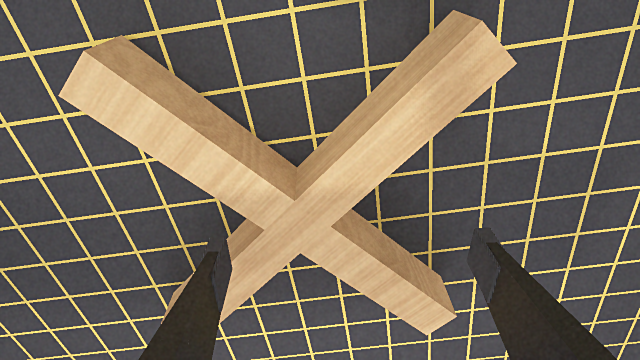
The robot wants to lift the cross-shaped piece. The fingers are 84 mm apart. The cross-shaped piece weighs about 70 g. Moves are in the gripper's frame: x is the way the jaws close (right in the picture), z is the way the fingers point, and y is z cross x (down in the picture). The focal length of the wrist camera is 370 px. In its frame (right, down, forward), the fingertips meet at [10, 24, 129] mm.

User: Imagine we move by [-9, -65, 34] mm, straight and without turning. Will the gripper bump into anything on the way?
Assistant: Yes

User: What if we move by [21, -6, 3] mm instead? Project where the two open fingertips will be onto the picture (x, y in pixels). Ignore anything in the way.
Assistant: [289, 230] and [530, 222]

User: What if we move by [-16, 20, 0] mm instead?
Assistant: [196, 293] and [418, 286]

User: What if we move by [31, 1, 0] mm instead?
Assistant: [317, 251] and [556, 243]

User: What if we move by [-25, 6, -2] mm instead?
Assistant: [160, 271] and [398, 263]
